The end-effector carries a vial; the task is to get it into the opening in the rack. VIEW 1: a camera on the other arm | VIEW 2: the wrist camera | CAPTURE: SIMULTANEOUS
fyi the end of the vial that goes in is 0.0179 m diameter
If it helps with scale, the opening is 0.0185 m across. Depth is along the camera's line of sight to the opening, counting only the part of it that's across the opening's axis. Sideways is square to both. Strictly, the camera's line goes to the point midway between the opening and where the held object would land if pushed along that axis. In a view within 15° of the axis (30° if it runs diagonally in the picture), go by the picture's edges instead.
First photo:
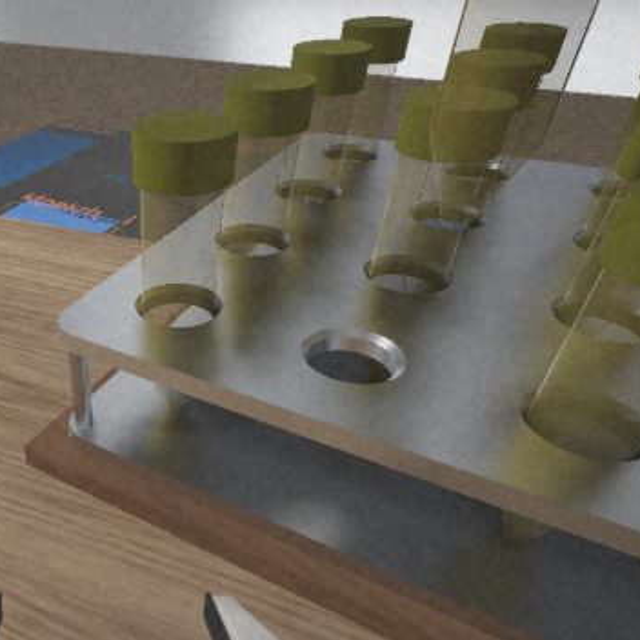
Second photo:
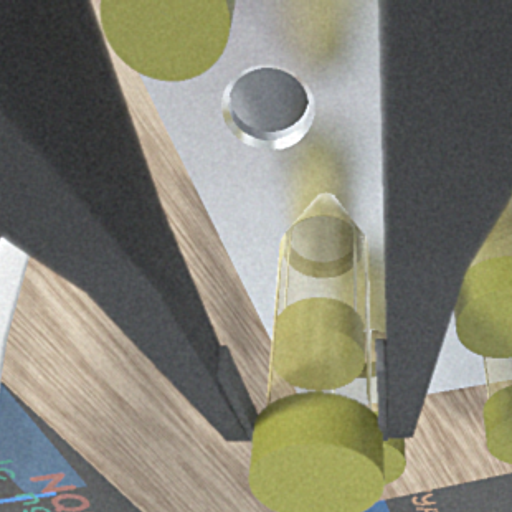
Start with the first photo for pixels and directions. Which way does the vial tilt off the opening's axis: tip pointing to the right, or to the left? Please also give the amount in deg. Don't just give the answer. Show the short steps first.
Tip at (454, 224)
30 mm back along its center line: (517, 37)
If it were straight, that would be at (517, 37)
The difference has a component of 0.0 px to the left
At about 7.24 px/mm, that's 0.0 / 7.24 = 0.0 mm
Its rear end leans asin(0.0 / 30) = 0° that way
Answer: 0 degrees
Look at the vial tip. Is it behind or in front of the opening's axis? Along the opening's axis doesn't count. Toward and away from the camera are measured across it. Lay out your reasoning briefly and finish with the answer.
The first photo: tip at (454, 224), opening at (352, 354)
The second photo: tip at (325, 201), opening at (268, 108)
Let g be the gap along the axis, d the offset away from the first photo's camera, and s the offset to the right in the first photo
s ≈ 11.2 mm
In the first photo it looks 27.2 mm out along the axis: 0.84 g + 0.53 d - 0.02 s = 27.2
In the second photo it looks 14.4 mm across the axis (right is positive): 0.83 d + 0.55 s = 14.4
Solving: g = 26.4 mm, d = 9.9 mm
Answer: Behind
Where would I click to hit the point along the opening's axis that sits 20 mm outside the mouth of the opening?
(375, 267)
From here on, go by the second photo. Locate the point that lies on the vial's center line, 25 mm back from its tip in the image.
(322, 281)
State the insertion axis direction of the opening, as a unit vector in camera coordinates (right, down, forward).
[0.08, -0.76, 0.64]
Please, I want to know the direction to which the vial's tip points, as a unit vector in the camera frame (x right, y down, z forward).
[0.08, -0.76, 0.64]
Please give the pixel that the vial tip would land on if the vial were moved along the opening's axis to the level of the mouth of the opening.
(328, 131)
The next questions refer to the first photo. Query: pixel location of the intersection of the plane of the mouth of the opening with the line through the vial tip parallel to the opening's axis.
(414, 342)
